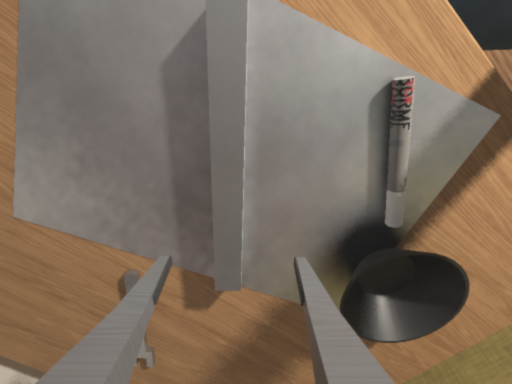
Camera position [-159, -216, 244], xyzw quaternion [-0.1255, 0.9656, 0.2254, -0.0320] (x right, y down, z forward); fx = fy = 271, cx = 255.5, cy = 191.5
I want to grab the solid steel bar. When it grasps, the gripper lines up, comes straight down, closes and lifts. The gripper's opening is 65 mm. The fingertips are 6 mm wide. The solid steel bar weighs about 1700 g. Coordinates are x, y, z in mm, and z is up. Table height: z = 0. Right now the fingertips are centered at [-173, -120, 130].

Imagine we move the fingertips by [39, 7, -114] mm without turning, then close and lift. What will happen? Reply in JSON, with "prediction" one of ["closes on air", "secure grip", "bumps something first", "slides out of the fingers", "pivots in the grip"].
{"prediction": "bumps something first"}

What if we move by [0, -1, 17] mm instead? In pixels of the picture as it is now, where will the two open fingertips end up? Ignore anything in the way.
[163, 280] and [299, 281]

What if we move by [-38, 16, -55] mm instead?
[238, 237] and [324, 237]

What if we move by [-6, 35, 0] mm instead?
[175, 307] and [285, 307]

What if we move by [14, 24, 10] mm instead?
[136, 300] and [258, 301]

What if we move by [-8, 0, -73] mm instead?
[208, 199] and [291, 200]

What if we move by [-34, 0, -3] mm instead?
[234, 268] and [350, 269]

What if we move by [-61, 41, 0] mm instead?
[261, 328] and [365, 329]

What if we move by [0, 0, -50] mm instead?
[191, 211] and [284, 212]
